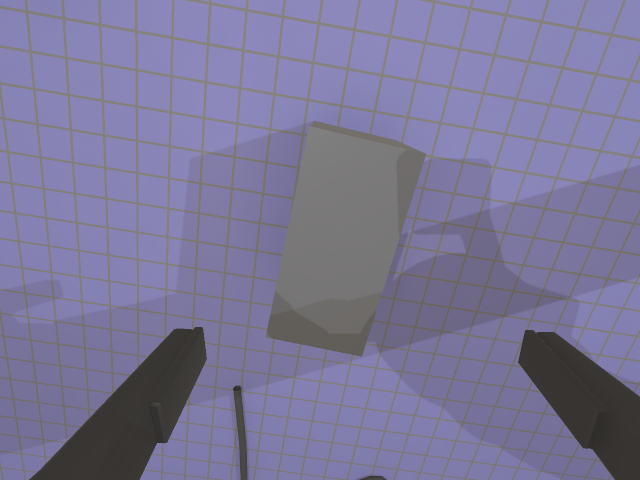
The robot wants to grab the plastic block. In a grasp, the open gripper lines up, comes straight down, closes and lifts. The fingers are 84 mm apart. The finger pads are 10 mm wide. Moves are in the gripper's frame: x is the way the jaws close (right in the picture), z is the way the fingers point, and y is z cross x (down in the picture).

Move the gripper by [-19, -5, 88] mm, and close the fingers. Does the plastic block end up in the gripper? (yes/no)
yes

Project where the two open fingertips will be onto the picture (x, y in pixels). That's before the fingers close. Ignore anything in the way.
[221, 226] and [392, 226]
